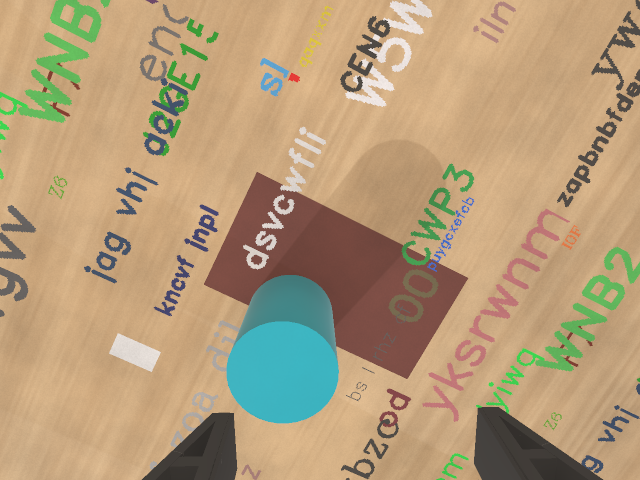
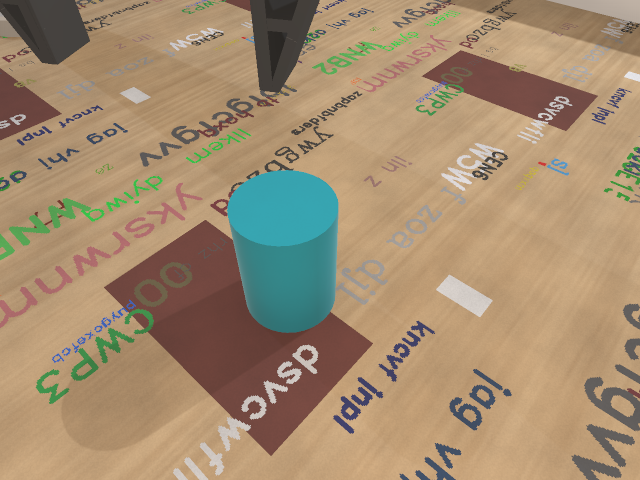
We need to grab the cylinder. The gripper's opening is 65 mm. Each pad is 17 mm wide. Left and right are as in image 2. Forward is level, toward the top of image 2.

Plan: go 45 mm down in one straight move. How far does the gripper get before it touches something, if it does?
All the way
